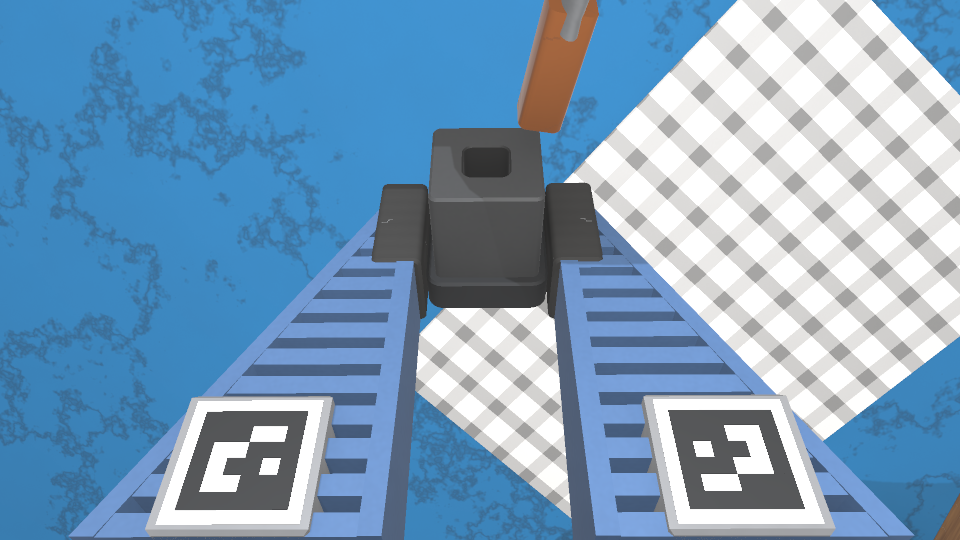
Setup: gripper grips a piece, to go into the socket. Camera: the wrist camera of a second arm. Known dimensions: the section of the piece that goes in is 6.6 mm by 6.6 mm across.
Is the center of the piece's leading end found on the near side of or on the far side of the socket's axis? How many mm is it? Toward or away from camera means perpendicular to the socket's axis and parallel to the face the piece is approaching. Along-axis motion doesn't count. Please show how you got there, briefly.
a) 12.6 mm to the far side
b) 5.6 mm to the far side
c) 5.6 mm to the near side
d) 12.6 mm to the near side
Leading end at [538, 118], socket at [486, 161]
Gap along the axis ≈ 4.0 mm
Pushed straight in, it lands at [536, 139]
Its miss has a component of 23.2 px to the far side
Scale that way ≈ 4.13 px/mm
Offset = 23.2 / 4.13 = 5.6 mm
So: b
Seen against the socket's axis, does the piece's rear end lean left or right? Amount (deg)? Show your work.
Leading end at [538, 118]
10 mm back along its center line: [554, 62]
If it were straight, that would be at [542, 59]
The difference has a component of 12.8 px right
At about 7.11 px/mm, that's 12.8 / 7.11 = 1.8 mm
Its rear end leans asin(1.8 / 10) = 10° that way, so its leading end points left
So: Right, 10 degrees
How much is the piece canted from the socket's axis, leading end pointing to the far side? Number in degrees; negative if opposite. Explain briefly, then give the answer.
If it were straight, the piece would be seen about 54° from end-on
It's seen about 53° from end-on
Its rear end leans 54 - 53 = 1° to the near side, so its leading end points to the far side
So: 1
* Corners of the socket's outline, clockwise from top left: [463, 146], [509, 146], [510, 176], [462, 176]
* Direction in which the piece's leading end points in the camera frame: [-0.17, 0.61, 0.77]
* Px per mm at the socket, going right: 6.6
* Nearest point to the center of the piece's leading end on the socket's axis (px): [486, 140]
